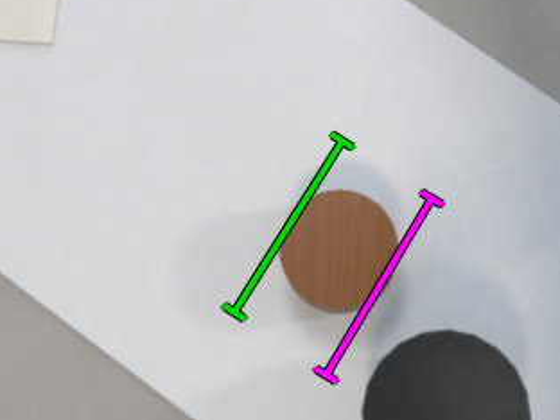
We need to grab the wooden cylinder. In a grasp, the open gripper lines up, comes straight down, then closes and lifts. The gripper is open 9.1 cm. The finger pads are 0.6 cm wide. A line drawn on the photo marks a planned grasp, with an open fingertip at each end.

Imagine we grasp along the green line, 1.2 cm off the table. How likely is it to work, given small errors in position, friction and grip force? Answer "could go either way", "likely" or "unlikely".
unlikely
